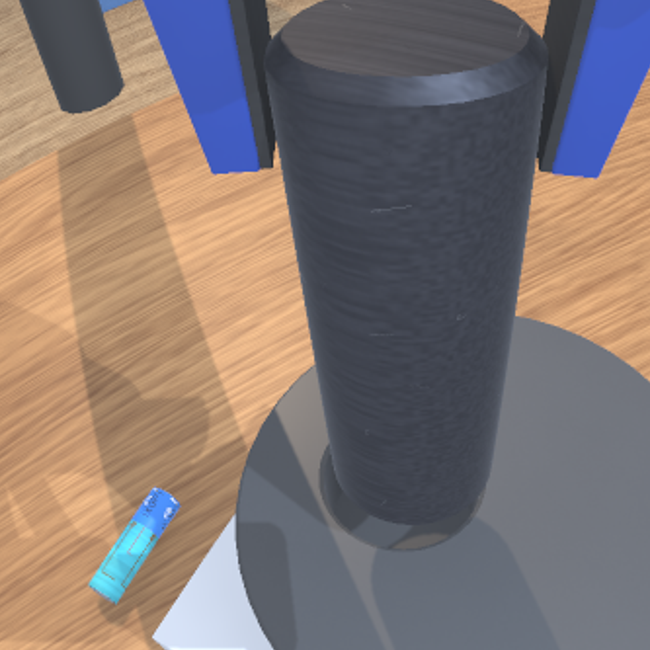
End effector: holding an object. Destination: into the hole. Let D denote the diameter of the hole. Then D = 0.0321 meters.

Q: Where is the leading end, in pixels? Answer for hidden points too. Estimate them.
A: [412, 461]
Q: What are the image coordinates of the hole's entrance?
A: [402, 473]
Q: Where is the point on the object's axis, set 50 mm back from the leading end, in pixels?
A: [409, 242]
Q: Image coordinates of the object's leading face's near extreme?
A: [411, 520]
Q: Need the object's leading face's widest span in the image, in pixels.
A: 134 px
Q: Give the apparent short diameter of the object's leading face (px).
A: 111 px
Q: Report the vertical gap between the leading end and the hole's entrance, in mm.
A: 16.9 mm
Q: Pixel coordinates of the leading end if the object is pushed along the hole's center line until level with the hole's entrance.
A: [411, 503]
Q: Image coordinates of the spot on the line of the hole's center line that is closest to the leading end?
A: [403, 430]
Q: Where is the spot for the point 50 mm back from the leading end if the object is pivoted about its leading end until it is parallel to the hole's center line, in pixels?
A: [419, 261]
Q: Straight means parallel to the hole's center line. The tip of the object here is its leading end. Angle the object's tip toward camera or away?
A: away
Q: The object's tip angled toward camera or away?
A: toward
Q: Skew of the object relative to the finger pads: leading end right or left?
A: right
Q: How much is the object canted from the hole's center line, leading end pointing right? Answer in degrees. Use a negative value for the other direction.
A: 1
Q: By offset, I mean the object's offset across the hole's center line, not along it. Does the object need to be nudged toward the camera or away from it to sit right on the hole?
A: Away from it
